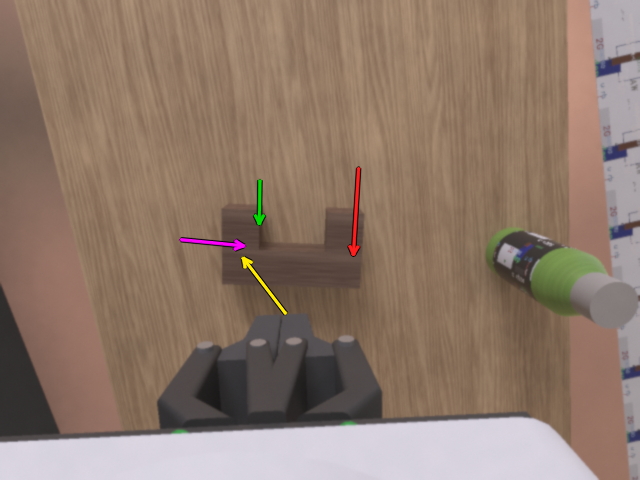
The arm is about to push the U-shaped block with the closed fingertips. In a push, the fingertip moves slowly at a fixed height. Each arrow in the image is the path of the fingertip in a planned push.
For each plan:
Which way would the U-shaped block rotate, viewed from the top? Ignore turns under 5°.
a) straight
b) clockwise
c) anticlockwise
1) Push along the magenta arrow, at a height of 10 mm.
a
